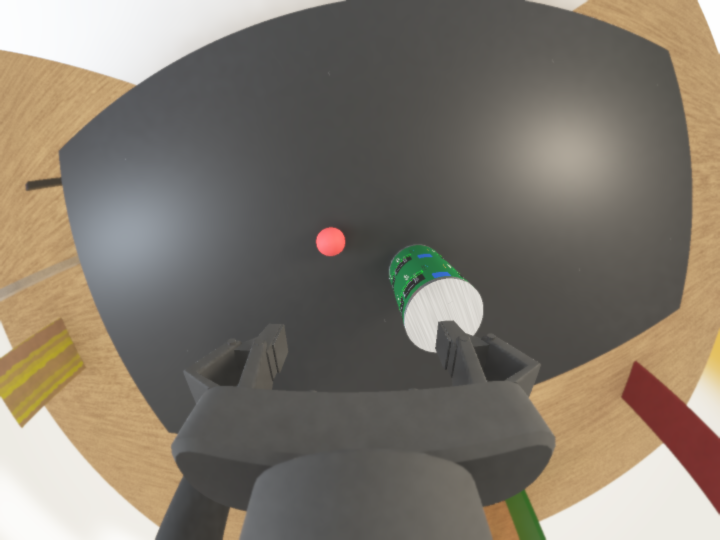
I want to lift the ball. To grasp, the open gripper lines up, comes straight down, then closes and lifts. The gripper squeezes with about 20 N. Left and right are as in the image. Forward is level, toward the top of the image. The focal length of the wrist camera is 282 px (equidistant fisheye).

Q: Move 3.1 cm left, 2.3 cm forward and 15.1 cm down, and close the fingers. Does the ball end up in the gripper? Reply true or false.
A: false

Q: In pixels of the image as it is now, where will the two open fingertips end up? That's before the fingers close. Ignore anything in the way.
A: [289, 244] and [371, 242]
